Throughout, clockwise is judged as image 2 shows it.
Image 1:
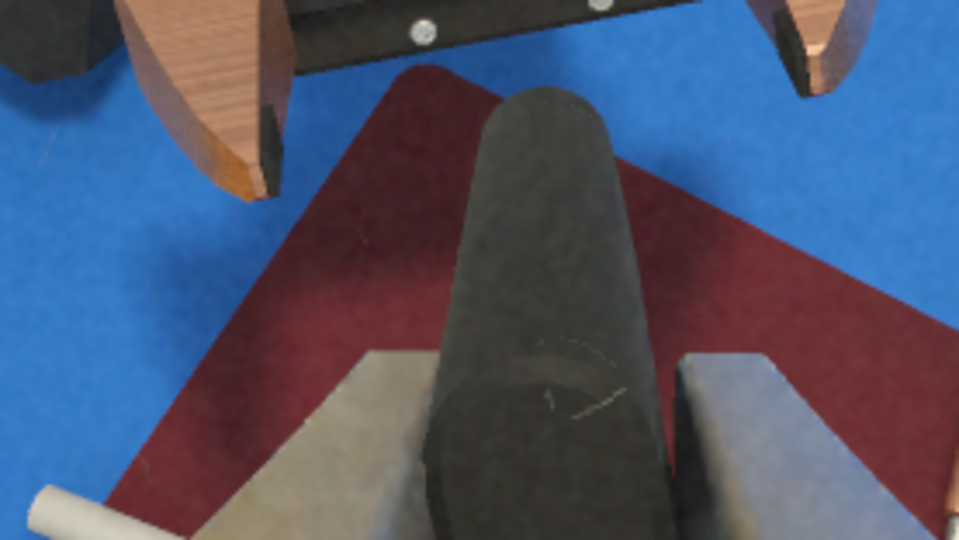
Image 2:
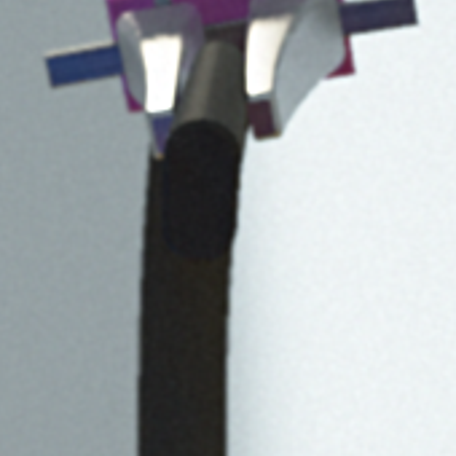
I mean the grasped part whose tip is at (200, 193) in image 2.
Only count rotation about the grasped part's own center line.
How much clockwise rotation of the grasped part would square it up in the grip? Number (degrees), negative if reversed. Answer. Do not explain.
-13
